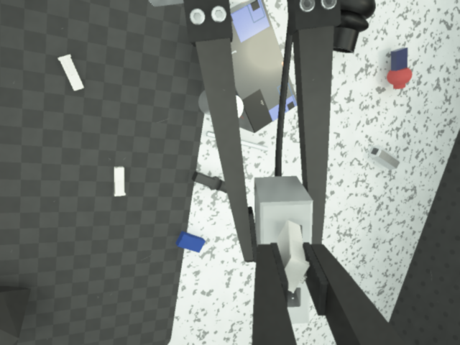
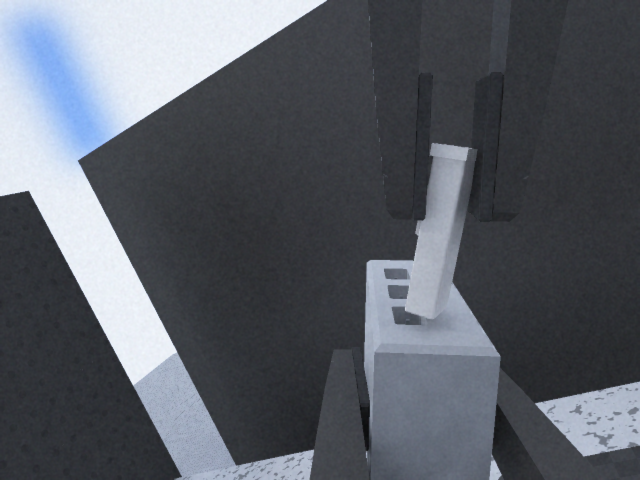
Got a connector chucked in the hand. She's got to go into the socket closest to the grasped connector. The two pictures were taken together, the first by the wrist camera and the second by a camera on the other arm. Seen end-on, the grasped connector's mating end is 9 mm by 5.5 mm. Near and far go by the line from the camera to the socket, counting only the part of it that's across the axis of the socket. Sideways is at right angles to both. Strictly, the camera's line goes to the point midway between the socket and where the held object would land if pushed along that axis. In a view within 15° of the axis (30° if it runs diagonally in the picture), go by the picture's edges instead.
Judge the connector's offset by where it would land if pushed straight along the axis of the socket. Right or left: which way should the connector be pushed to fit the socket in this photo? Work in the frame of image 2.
It should be pushed to the left.
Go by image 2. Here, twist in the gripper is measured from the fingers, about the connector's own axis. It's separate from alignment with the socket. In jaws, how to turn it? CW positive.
-24°
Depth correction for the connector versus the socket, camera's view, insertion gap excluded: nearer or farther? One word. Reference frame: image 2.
farther
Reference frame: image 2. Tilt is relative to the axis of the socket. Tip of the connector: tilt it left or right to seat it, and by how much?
Right by 7°
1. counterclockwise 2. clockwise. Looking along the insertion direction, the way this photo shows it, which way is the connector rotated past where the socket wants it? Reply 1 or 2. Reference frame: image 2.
2
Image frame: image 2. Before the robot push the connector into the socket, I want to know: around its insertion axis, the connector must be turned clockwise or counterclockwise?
Counterclockwise
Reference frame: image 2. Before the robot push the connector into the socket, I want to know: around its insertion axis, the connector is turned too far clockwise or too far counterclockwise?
Too far clockwise
